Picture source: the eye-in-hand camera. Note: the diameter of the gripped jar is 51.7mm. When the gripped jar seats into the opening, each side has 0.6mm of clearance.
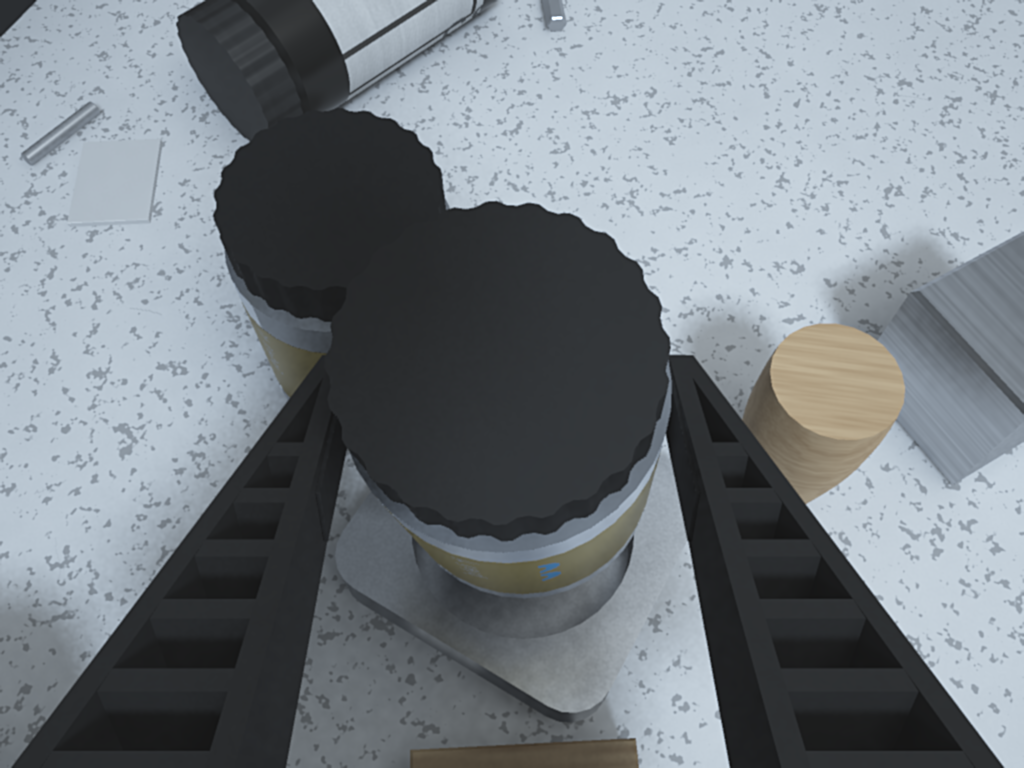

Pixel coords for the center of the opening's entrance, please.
(522, 526)
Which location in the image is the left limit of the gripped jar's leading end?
(413, 471)
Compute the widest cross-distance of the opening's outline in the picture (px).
222 px
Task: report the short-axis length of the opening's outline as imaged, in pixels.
211 px
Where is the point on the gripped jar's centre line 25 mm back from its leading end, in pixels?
(516, 440)
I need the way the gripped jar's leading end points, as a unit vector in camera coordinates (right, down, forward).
[0.08, 0.34, 0.94]
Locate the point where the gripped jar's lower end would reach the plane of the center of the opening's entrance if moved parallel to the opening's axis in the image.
(522, 521)
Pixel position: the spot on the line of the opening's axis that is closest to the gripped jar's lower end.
(524, 479)
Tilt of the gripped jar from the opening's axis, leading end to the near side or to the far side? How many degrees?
Far side, 8°
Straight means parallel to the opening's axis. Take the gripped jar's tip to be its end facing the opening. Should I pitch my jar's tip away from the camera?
No.
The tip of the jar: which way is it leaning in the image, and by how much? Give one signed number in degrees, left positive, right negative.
-4°
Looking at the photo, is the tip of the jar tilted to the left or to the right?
To the right.
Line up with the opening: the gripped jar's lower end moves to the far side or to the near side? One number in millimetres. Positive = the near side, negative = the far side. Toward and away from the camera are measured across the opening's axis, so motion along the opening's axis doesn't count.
1.1
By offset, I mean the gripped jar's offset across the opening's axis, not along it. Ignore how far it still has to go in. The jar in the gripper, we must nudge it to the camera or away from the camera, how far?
To the camera, 1.1 mm.
